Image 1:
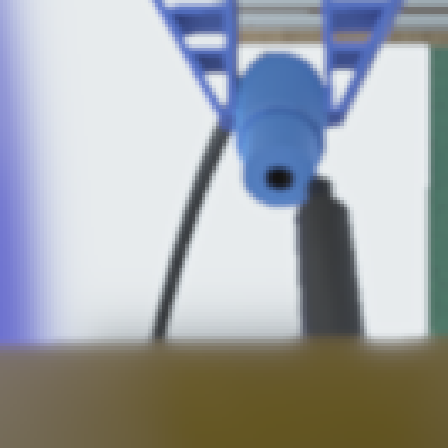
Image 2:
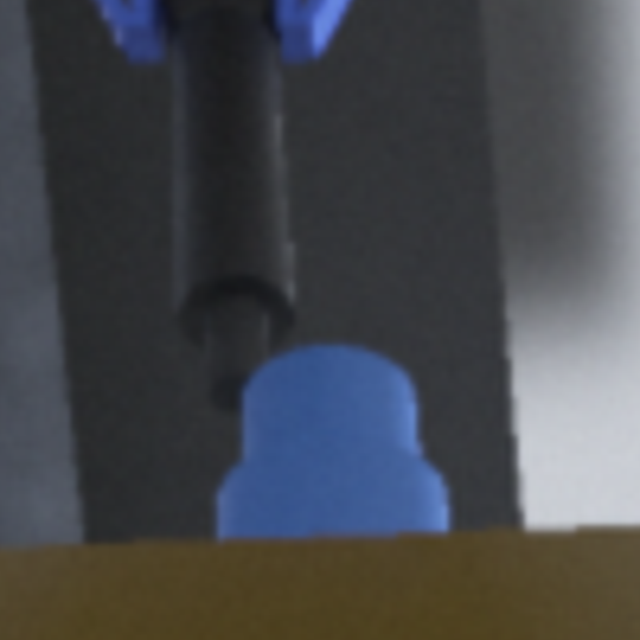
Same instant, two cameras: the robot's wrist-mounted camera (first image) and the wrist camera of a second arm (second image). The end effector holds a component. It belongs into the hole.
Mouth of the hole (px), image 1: [279, 178]
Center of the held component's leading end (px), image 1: [319, 186]
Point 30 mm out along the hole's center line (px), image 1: [275, 329]
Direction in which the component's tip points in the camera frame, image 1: [-0.08, -0.76, 0.64]
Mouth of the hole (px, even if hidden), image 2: [328, 405]
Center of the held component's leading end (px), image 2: [239, 394]
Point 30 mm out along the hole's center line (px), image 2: [317, 115]
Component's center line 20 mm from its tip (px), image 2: [230, 194]
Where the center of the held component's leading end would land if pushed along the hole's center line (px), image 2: [239, 412]
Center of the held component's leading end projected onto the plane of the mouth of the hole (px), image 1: [319, 179]
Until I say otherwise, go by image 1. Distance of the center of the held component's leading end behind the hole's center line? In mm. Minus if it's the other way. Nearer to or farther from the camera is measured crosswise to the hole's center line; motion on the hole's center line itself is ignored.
0.1
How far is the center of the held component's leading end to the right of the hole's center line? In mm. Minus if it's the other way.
6.0
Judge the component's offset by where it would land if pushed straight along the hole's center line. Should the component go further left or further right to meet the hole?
left
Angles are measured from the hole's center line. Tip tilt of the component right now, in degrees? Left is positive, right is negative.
+2°
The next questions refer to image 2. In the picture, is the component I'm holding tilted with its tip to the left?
No
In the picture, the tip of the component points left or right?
right
